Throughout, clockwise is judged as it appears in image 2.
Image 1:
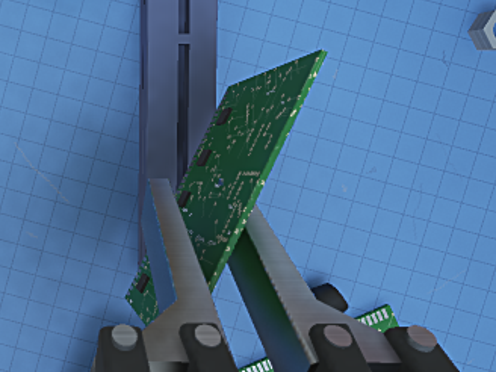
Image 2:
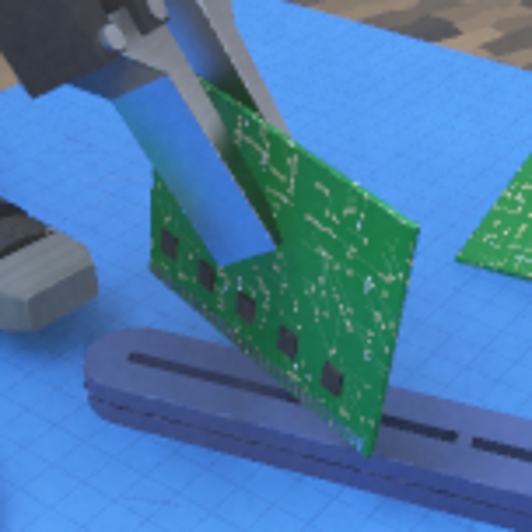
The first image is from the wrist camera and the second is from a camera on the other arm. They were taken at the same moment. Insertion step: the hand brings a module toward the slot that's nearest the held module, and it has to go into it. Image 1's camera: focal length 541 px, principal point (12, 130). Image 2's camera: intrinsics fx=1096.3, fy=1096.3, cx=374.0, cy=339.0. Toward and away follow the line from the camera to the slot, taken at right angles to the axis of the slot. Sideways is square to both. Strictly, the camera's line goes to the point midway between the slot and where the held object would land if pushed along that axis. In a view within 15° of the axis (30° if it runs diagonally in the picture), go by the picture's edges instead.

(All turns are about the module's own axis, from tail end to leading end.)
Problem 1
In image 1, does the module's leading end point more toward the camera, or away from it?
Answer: Away
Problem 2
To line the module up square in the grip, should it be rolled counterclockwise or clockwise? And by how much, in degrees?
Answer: 27 degrees counterclockwise
